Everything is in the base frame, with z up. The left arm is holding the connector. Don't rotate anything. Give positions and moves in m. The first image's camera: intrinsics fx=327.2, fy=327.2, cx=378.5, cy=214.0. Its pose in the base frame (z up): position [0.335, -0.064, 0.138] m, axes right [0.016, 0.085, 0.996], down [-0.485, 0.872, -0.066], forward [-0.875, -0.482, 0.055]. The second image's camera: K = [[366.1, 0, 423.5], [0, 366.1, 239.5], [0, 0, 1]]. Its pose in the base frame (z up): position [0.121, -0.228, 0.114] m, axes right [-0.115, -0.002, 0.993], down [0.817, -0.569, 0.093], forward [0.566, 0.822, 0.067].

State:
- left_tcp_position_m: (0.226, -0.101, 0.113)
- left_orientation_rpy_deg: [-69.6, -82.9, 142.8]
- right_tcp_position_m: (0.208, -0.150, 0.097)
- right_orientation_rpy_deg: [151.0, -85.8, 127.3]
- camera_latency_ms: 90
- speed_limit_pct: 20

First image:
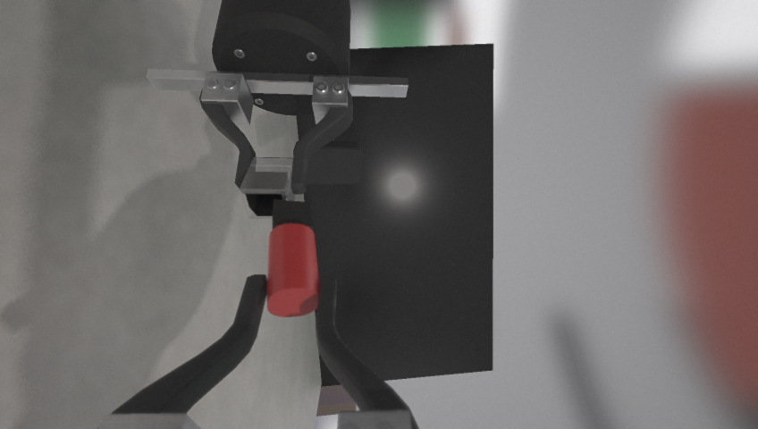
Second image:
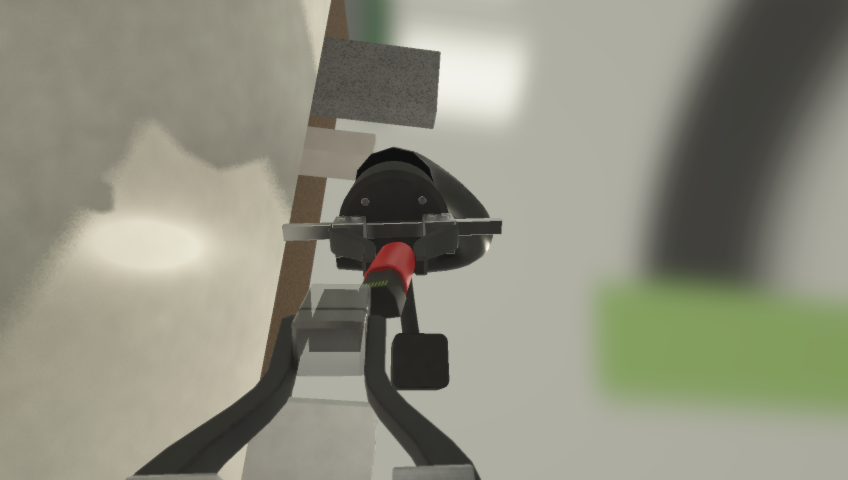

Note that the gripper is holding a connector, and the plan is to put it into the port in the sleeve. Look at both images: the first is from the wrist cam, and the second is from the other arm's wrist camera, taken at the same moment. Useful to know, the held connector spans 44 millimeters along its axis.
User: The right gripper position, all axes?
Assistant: (0.208, -0.150, 0.097)
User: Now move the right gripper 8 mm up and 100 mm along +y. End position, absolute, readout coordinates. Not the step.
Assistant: (0.208, -0.050, 0.105)
